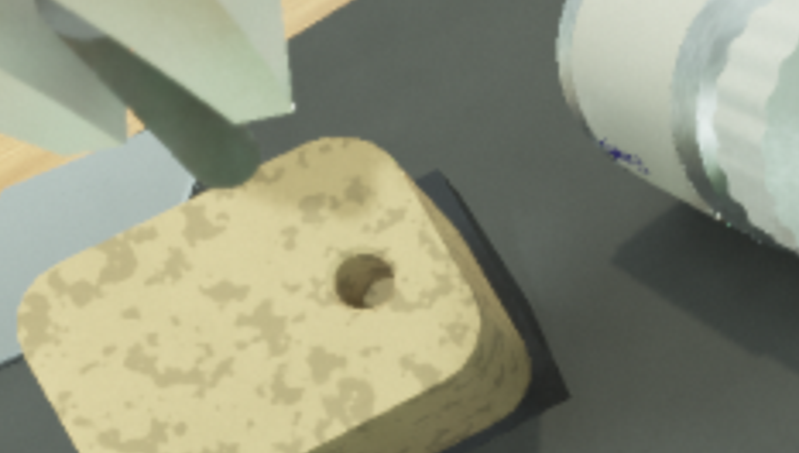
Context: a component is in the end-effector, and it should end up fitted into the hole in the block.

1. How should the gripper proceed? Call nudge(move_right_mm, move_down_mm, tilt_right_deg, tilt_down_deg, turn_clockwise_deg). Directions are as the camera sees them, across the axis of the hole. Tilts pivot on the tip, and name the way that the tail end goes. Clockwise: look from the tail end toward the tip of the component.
nudge(-1.3, 0.0, -5, 1, 0)

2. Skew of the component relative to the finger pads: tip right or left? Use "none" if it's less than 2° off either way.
Left
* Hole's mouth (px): (362, 280)
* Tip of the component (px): (223, 155)
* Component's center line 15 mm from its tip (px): (165, 89)
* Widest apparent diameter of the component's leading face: 77 px
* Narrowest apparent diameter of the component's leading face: 66 px
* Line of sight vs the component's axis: 23°
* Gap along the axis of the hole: 42.8 mm
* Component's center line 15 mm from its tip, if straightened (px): (145, 92)
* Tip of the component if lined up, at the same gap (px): (205, 155)
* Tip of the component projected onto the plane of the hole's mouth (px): (375, 280)
